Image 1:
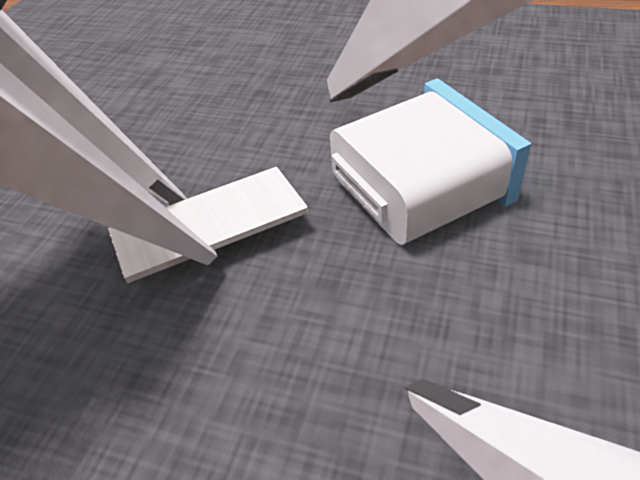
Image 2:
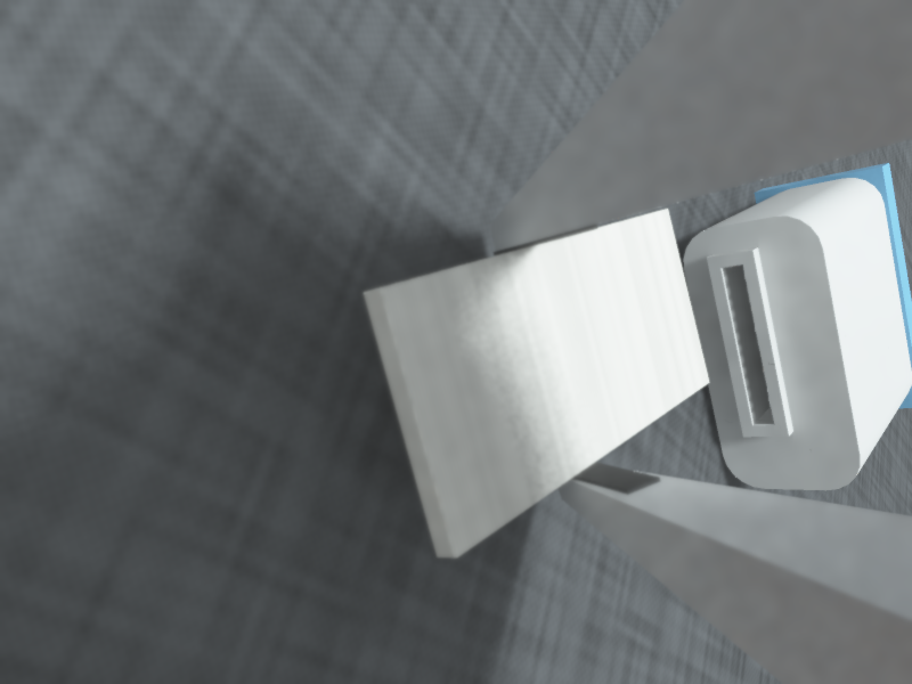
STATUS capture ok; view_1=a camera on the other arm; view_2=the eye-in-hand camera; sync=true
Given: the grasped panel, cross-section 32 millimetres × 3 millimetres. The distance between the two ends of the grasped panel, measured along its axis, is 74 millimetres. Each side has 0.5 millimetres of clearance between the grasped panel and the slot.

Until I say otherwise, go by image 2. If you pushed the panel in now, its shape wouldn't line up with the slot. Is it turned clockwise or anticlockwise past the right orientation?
It's turned anticlockwise past it.

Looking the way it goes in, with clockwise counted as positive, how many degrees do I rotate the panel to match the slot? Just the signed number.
+3

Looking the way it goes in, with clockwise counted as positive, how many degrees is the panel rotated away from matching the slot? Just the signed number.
-3

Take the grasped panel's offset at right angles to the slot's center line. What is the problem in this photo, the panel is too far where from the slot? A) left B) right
A

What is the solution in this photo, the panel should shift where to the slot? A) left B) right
B

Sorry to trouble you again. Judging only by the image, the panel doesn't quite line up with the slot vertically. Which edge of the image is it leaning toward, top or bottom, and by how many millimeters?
Top, 14.8 mm

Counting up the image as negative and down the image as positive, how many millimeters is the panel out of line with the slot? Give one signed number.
-14.8 mm

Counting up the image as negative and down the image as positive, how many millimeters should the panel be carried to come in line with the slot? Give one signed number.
+14.8 mm

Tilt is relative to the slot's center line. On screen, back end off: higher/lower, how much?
Higher, 3°

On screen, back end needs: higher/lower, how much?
Lower, 3°

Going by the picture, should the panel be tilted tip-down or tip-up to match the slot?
tip-up
